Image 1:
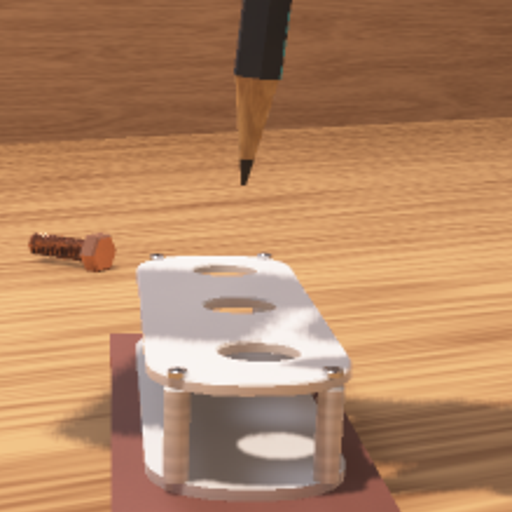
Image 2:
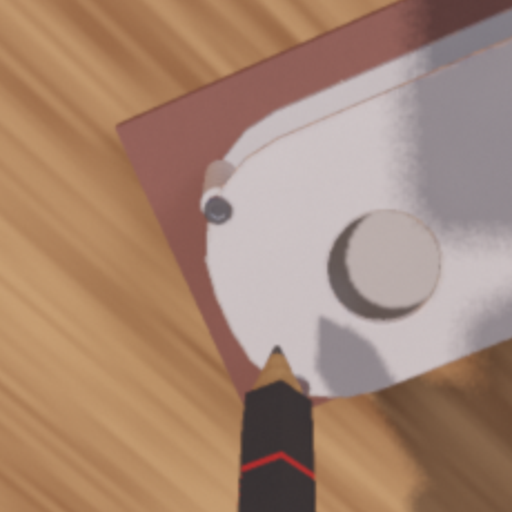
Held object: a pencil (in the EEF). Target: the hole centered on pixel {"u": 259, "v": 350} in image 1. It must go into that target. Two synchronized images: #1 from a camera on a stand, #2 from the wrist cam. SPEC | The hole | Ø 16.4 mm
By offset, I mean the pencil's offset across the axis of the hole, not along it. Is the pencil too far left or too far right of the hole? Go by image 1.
left
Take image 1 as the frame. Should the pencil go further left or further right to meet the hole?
right
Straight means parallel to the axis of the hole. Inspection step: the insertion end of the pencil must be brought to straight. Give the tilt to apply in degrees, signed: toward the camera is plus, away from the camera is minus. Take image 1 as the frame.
2°
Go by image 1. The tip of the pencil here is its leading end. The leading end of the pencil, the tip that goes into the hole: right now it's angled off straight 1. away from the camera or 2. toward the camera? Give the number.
1
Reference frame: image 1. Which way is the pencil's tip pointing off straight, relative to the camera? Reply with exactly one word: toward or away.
away
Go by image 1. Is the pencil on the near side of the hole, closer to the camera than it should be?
Yes
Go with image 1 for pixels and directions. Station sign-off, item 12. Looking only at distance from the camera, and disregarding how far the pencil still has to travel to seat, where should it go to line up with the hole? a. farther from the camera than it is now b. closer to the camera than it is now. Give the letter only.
a
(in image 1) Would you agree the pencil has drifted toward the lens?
Yes
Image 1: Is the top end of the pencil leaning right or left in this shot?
Right.
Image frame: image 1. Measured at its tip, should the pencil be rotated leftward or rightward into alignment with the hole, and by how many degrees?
Rightward, 5°
